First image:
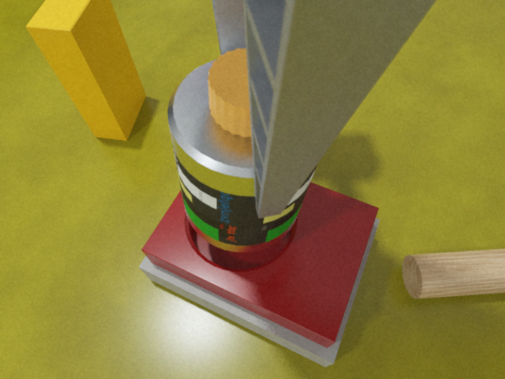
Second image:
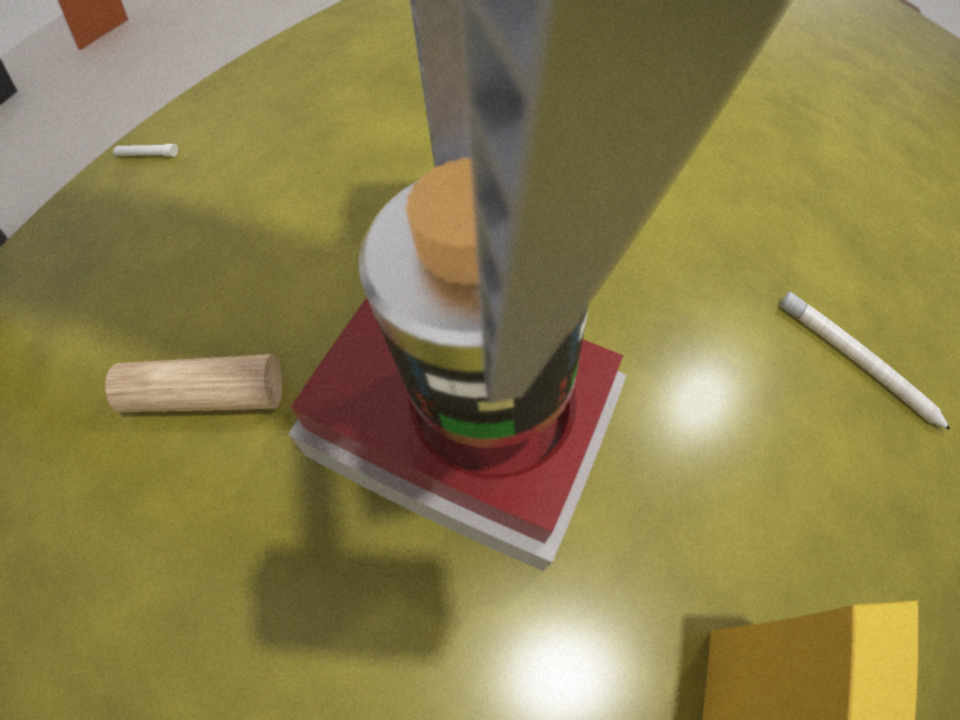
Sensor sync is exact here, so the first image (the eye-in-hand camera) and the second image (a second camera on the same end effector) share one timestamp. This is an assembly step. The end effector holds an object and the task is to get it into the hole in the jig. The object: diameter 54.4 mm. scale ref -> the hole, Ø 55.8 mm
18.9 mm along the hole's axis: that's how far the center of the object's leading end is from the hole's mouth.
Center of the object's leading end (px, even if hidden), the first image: (241, 200)
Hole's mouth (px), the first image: (240, 216)
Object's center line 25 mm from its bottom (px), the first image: (244, 171)
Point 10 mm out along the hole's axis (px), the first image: (240, 207)
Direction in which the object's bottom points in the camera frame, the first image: [-0.07, 0.52, 0.85]
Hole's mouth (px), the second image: (493, 398)
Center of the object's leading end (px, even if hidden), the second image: (491, 370)
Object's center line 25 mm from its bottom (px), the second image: (486, 328)
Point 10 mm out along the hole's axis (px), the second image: (494, 384)
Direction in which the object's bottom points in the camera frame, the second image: [0.07, 0.49, 0.87]
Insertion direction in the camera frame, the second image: [-0.01, 0.51, 0.86]
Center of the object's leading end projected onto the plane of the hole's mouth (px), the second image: (489, 396)
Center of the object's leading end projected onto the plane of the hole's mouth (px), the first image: (243, 217)
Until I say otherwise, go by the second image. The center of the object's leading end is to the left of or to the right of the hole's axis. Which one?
Left
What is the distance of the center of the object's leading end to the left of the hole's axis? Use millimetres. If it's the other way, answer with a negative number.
1.3
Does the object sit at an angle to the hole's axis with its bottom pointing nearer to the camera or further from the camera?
Further
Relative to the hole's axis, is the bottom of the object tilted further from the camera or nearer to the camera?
Further
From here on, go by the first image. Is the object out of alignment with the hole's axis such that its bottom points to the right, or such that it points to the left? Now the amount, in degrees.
5° left
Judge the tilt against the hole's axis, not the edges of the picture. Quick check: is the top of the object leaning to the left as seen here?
No.
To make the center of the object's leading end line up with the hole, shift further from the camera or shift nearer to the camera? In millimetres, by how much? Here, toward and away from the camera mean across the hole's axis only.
0.7 mm further
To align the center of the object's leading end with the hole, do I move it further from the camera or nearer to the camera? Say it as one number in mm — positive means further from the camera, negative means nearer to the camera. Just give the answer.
0.7
